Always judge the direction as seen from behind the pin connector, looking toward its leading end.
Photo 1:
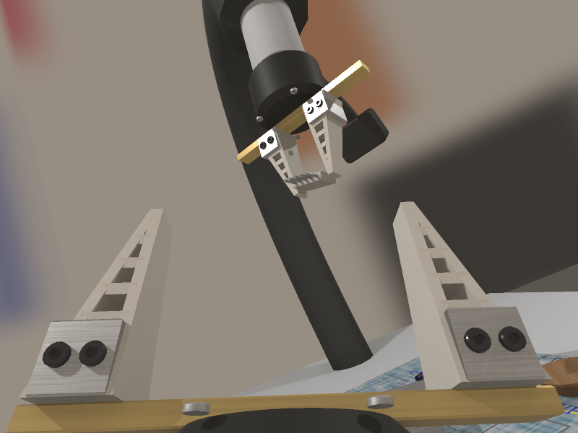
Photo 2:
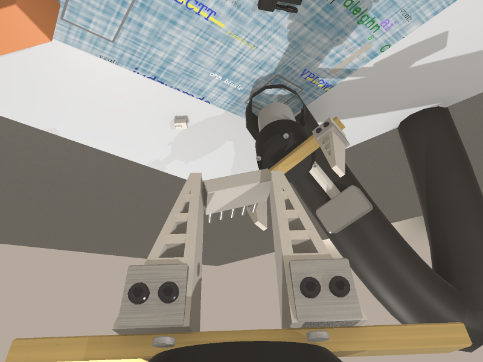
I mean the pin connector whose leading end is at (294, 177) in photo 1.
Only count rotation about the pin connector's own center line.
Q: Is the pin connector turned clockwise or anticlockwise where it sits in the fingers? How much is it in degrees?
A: anticlockwise, 17°

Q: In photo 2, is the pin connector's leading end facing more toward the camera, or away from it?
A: away

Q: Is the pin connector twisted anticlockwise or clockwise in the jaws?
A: anticlockwise
